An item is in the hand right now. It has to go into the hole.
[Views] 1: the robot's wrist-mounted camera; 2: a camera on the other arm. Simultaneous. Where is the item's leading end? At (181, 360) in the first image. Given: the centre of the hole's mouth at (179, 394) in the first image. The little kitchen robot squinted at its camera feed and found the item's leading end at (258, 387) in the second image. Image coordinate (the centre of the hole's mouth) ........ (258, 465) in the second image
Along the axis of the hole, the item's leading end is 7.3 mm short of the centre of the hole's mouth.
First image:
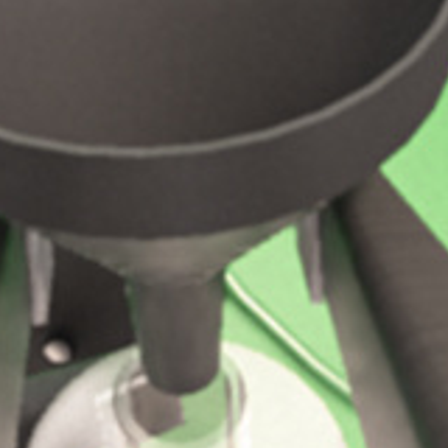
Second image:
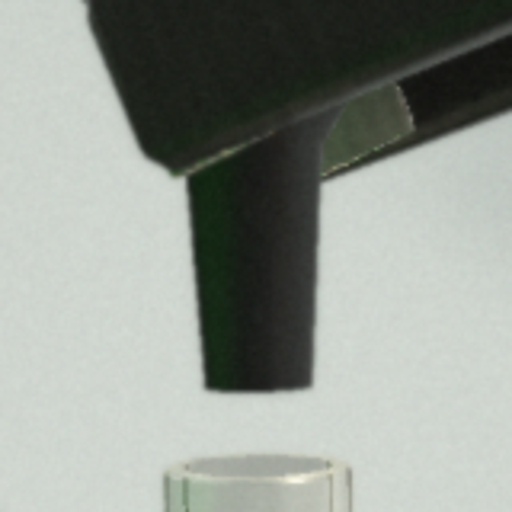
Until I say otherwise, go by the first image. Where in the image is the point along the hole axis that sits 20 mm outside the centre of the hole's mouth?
(172, 298)
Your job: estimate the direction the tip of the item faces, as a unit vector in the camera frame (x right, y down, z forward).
[0.06, 0.82, 0.58]
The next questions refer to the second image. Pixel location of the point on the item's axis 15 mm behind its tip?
(254, 226)
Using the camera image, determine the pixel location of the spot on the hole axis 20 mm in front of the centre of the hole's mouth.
(253, 252)
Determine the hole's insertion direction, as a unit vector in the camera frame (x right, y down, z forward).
[0.02, 0.99, 0.16]
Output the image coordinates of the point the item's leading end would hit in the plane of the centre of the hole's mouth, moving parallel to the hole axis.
(260, 464)
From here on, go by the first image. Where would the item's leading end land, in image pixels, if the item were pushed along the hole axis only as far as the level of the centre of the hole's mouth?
(183, 394)
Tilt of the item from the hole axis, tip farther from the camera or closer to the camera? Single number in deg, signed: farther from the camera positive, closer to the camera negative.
0
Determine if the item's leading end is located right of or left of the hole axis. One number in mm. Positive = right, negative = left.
1
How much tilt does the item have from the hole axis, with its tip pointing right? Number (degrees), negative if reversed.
0
